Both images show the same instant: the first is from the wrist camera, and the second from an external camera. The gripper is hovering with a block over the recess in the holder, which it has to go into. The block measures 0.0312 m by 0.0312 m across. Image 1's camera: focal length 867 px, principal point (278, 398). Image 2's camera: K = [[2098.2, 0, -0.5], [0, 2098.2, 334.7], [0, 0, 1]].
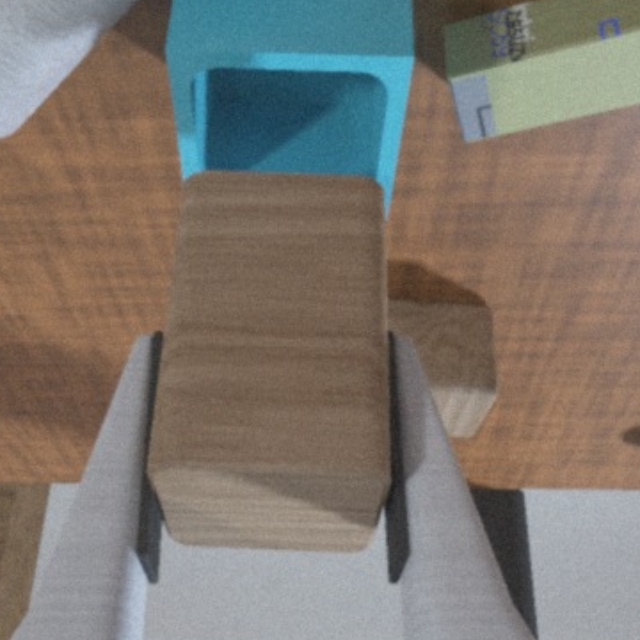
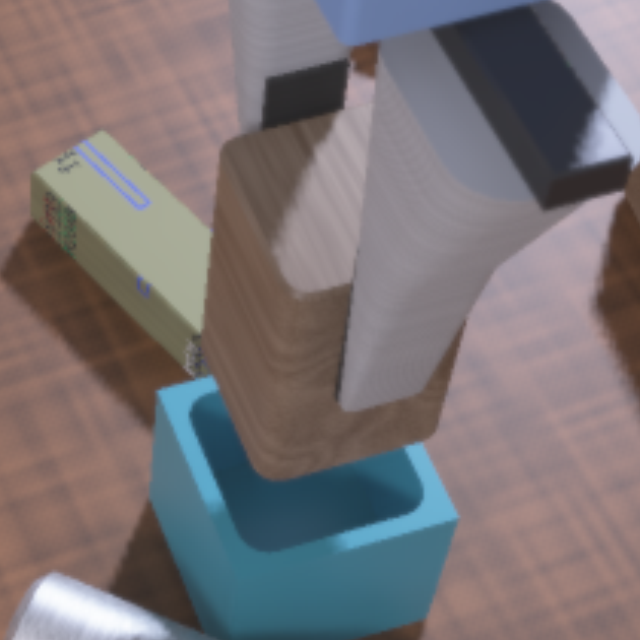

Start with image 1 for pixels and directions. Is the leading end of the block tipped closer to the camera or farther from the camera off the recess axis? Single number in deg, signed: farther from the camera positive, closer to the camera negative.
0
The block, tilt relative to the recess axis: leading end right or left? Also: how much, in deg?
0 deg
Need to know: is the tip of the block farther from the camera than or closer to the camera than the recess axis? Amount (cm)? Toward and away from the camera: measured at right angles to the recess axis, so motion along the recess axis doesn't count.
0.02 cm closer
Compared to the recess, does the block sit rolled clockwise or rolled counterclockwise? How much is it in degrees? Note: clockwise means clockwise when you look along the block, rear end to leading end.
0 deg
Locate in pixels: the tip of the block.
(283, 235)
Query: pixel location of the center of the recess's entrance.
(288, 144)
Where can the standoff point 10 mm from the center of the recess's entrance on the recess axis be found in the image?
(286, 187)
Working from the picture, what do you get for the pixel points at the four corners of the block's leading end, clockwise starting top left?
(186, 169), (381, 176), (364, 290), (201, 284)
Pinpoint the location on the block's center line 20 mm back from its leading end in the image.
(278, 337)
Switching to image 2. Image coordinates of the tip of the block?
(316, 385)
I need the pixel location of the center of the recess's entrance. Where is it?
(305, 452)
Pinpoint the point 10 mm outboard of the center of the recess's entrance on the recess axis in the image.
(311, 420)
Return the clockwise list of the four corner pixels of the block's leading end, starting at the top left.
(199, 337), (365, 292), (438, 435), (264, 483)
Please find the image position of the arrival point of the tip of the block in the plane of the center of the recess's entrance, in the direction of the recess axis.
(303, 453)
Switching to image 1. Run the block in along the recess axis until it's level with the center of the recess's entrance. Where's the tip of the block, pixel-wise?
(288, 143)
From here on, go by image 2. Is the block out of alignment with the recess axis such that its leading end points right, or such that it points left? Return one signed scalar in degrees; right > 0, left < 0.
0
